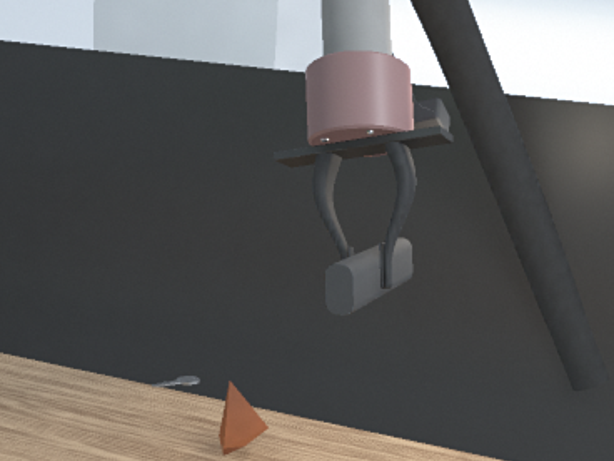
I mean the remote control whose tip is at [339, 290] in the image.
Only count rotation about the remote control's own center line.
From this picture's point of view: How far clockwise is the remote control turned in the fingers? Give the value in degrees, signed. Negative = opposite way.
9
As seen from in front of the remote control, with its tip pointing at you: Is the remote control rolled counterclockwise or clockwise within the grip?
Clockwise
